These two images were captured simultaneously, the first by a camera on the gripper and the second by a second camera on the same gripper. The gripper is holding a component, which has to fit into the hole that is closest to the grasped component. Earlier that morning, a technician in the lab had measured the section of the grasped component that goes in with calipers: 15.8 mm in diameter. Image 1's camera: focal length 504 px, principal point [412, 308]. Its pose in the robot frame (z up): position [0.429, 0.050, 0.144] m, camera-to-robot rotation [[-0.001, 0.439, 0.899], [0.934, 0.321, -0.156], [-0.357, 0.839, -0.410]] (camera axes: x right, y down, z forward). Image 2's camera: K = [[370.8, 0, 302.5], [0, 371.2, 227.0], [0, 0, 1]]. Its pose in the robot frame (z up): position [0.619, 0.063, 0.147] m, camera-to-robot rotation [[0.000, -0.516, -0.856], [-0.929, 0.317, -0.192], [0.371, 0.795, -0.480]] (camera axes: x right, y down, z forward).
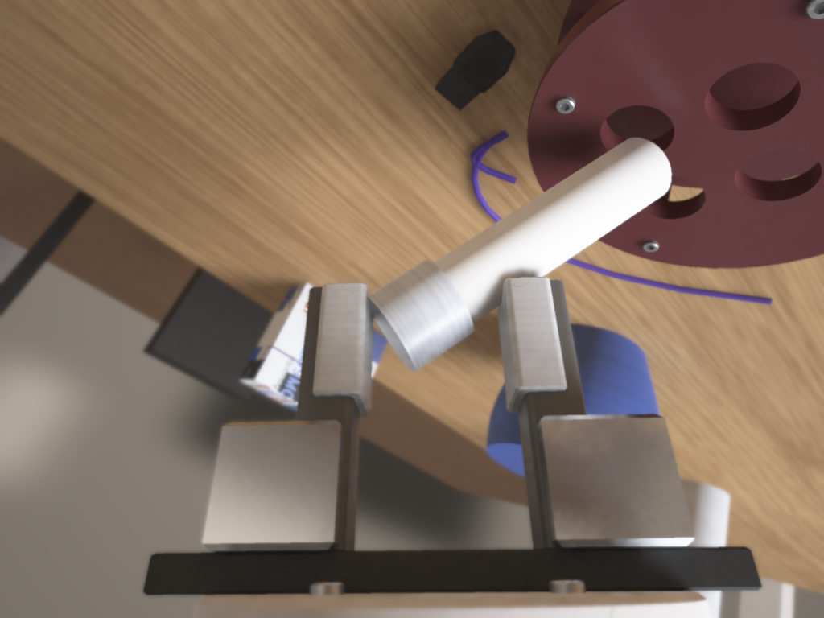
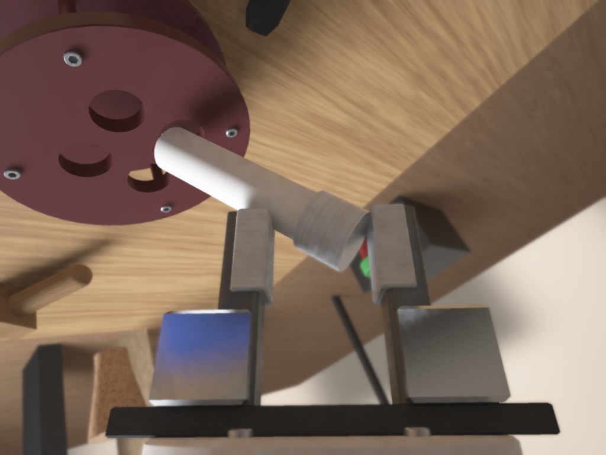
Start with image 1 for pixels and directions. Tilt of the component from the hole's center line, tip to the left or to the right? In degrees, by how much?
35° right

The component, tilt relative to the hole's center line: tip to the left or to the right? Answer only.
right

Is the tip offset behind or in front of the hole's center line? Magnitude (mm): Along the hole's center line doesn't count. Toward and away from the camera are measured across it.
3.7 mm behind

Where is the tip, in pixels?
[645, 166]

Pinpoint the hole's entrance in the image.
[636, 134]

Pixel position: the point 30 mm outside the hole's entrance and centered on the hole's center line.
[611, 231]

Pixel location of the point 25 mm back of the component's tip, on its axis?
[565, 219]

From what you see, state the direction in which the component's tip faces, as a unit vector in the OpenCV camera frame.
[0.82, -0.54, 0.19]

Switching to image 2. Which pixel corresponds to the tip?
[171, 147]

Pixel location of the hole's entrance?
[182, 137]

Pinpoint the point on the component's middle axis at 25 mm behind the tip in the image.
[225, 175]

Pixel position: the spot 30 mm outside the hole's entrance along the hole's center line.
[201, 199]

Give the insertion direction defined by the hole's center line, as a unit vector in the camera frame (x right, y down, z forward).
[-0.37, -0.80, 0.48]

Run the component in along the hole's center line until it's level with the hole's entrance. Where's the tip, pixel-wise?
[167, 135]

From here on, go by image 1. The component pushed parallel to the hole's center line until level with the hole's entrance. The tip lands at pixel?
[650, 147]
